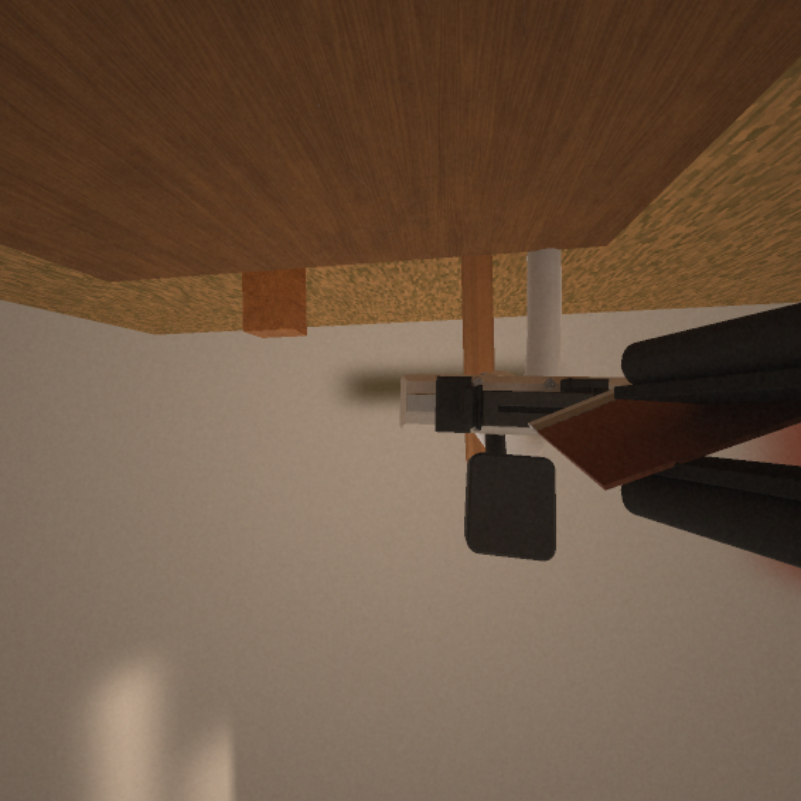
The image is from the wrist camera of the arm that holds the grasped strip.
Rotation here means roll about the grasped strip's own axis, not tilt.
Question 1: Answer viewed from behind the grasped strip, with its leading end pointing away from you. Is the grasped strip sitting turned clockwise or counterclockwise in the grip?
Counterclockwise
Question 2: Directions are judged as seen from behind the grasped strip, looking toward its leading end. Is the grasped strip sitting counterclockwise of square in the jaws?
Yes
